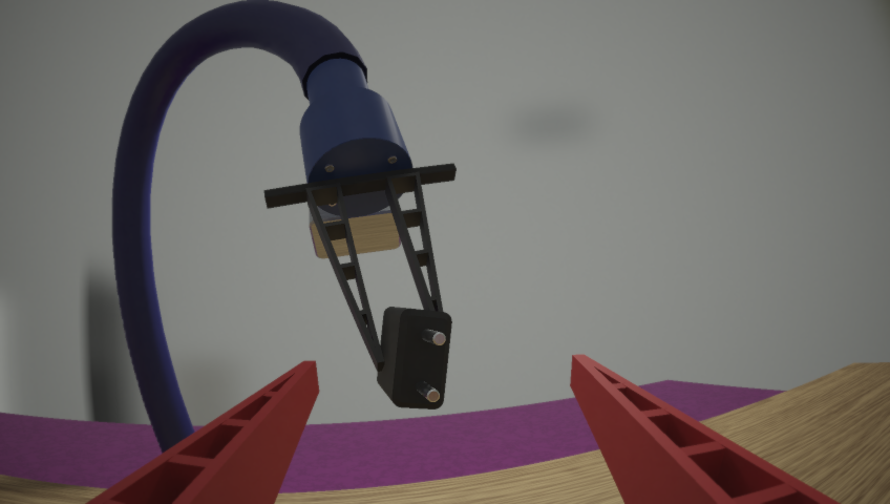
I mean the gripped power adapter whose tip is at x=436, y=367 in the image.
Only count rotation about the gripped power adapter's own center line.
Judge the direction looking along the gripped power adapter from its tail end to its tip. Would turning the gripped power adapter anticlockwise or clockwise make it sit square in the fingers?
Clockwise

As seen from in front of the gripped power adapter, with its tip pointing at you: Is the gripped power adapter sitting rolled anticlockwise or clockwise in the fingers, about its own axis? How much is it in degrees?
17 degrees clockwise

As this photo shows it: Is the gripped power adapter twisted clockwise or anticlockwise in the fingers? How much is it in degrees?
17 degrees clockwise
